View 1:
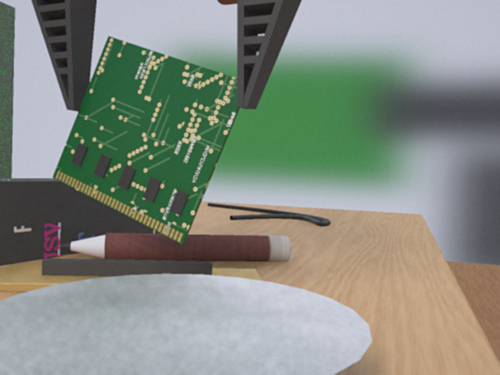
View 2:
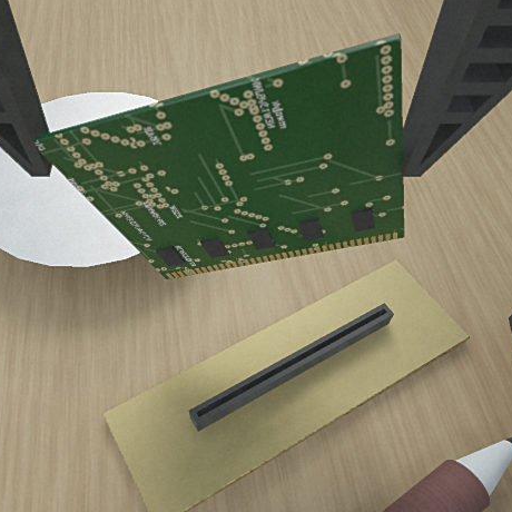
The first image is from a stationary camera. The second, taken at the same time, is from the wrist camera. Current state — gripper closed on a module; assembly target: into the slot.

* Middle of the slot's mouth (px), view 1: [129, 260]
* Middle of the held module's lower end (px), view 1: [113, 208]
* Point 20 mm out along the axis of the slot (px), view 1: [130, 218]
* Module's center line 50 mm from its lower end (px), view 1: [157, 99]
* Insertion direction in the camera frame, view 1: [-0.04, 1.00, 0.04]
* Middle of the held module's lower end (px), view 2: [277, 258]
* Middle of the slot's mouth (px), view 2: [297, 359]
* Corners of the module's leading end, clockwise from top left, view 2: [171, 274], [398, 234], [398, 238], [171, 279]
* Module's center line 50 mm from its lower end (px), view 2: [226, 155]
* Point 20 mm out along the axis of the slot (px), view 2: [305, 329]
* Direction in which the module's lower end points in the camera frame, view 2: [0.31, 0.38, 0.87]
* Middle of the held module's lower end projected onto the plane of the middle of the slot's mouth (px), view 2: [271, 303]
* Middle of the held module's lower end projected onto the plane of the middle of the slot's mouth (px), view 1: [111, 270]
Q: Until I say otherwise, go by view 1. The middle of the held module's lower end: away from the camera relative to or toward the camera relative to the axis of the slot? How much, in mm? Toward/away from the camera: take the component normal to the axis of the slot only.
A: Toward, 21.7 mm
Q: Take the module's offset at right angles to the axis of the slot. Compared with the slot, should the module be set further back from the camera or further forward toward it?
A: Further back
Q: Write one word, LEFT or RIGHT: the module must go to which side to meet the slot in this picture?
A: RIGHT
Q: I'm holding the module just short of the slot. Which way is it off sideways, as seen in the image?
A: Left.
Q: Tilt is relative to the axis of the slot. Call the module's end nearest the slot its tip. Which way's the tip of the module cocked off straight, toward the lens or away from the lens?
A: Away
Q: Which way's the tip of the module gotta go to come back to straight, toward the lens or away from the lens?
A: Toward
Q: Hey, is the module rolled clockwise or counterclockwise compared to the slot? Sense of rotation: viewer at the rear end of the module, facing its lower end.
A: Clockwise
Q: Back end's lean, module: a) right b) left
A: a
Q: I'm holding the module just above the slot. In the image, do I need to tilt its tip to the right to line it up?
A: Yes
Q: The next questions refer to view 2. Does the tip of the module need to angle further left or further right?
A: Further left
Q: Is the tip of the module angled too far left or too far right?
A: Too far right
